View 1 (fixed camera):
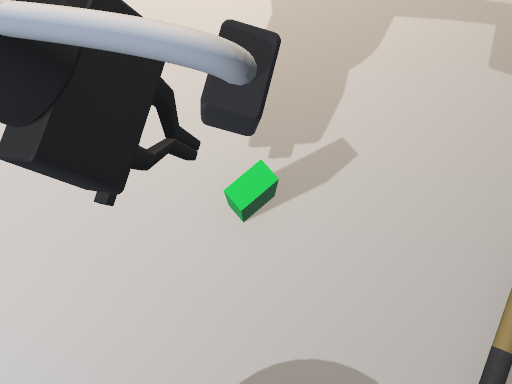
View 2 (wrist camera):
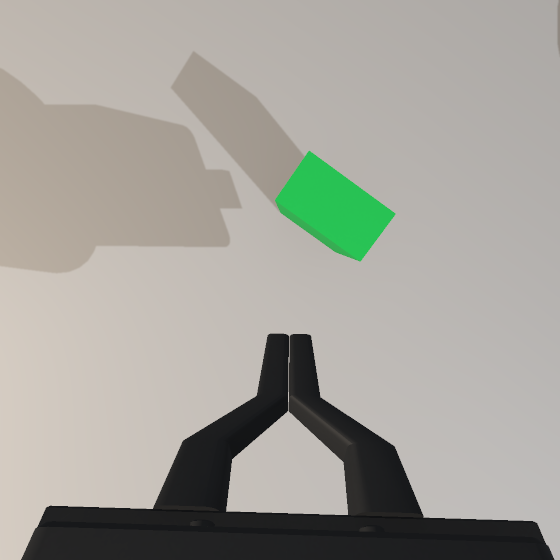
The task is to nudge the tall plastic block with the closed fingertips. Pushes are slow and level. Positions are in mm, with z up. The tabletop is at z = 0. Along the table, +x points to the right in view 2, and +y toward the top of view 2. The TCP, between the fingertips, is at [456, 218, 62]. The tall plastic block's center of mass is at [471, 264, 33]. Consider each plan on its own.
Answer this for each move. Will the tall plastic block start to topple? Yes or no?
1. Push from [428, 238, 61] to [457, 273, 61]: Yes
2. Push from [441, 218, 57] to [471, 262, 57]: Yes
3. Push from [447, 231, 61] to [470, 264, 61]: Yes
